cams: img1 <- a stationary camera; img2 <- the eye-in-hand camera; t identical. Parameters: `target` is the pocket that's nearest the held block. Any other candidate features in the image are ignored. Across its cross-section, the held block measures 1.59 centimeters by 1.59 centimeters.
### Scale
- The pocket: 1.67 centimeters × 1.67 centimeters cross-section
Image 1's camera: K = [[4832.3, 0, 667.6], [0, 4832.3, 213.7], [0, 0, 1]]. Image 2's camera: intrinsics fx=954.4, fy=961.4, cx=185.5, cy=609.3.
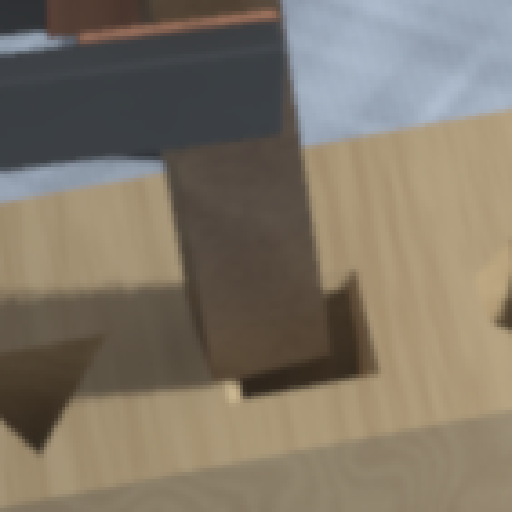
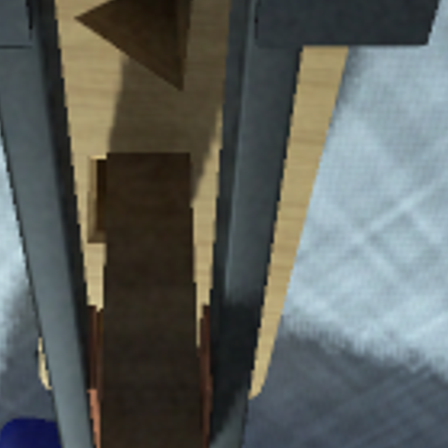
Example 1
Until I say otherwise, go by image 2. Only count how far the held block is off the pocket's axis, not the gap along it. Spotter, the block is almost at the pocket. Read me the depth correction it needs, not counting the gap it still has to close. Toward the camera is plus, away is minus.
-4 mm
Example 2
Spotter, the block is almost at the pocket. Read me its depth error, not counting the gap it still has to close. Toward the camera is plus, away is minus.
+4 mm
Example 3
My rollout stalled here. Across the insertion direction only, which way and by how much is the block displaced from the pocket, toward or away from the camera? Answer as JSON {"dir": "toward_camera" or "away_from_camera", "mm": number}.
{"dir": "toward_camera", "mm": 4}
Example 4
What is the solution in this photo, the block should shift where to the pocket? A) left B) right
A
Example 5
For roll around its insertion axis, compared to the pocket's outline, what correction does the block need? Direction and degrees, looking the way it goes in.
Clockwise 5°
